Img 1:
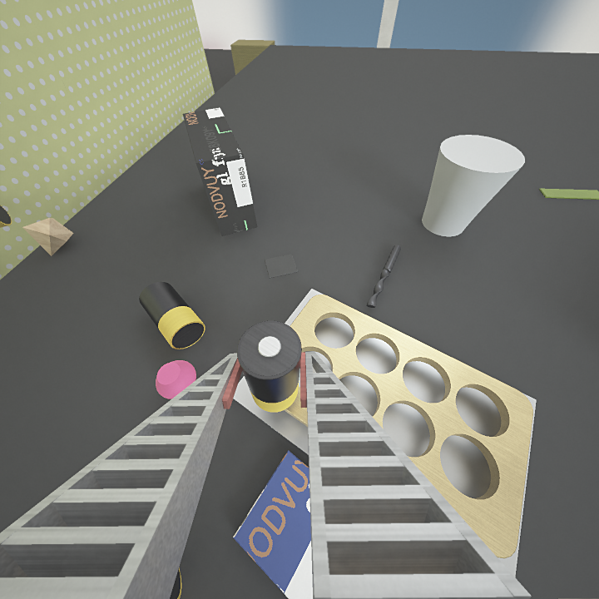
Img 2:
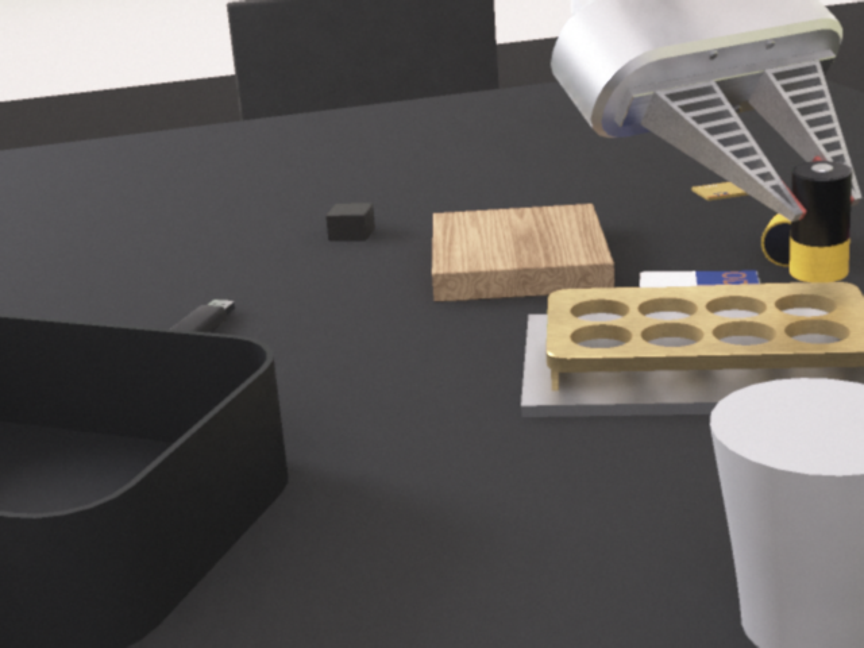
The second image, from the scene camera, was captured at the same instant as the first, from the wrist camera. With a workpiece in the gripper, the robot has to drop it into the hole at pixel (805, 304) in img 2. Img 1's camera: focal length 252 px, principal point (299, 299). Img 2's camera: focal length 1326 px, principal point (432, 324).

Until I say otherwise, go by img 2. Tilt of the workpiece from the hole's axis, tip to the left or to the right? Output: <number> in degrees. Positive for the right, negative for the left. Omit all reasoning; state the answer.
1
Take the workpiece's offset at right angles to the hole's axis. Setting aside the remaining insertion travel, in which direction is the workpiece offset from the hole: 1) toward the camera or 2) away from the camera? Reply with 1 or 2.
2
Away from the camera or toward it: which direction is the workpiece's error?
Away from the camera.
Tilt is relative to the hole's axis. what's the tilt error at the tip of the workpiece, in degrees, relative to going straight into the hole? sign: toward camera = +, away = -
-4°
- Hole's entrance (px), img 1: (310, 367)
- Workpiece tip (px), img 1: (274, 387)
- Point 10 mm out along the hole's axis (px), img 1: (310, 360)
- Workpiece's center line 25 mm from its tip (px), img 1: (272, 370)
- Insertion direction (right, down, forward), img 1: [0.02, 0.57, 0.82]
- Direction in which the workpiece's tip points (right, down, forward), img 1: [-0.03, 0.60, 0.80]
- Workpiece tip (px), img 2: (818, 272)
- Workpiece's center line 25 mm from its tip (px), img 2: (820, 221)
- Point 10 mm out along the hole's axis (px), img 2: (806, 284)
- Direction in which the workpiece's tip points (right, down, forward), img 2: [0.10, 0.90, 0.43]
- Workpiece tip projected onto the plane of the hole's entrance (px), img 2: (818, 286)
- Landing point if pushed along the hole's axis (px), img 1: (276, 391)
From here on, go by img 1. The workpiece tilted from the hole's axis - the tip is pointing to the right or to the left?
Left
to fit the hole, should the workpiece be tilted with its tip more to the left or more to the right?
right
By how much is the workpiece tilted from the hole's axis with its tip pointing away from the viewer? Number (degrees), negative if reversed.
-2
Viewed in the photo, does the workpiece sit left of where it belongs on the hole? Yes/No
Yes
